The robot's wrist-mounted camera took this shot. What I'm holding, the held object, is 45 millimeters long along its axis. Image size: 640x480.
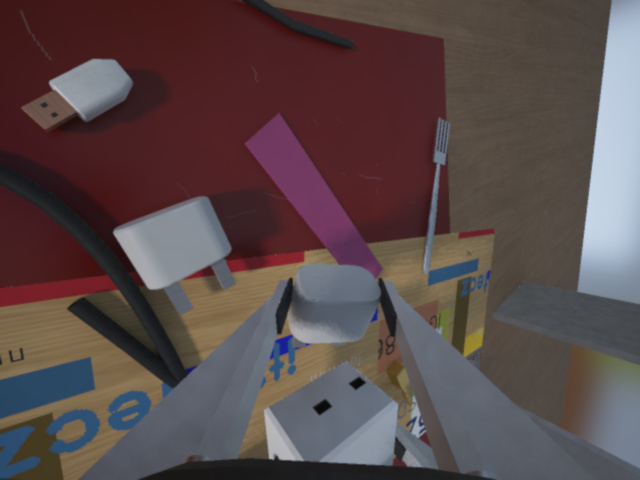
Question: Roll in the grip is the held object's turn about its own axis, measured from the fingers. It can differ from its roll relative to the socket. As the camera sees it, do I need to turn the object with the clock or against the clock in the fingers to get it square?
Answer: with

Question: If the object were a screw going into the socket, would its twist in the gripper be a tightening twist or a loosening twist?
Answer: It would be a loosening twist of 14 degrees.

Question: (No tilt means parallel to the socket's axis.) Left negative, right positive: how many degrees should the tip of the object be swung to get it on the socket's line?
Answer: 14°

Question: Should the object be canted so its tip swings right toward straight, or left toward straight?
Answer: Right

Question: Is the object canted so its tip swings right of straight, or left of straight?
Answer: Left

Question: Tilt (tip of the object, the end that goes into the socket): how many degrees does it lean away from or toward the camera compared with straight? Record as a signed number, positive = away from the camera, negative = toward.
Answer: 16°

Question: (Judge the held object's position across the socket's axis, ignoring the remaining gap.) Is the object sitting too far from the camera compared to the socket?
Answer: Yes

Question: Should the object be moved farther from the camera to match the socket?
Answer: No

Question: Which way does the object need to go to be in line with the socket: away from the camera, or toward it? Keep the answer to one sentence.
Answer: It needs to go toward the camera.

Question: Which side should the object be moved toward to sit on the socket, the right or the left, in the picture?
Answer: right

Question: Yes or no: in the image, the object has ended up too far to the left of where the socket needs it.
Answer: Yes

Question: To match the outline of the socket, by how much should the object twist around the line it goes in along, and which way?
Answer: Anticlockwise, 24°.

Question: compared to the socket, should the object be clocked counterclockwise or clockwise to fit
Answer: counterclockwise
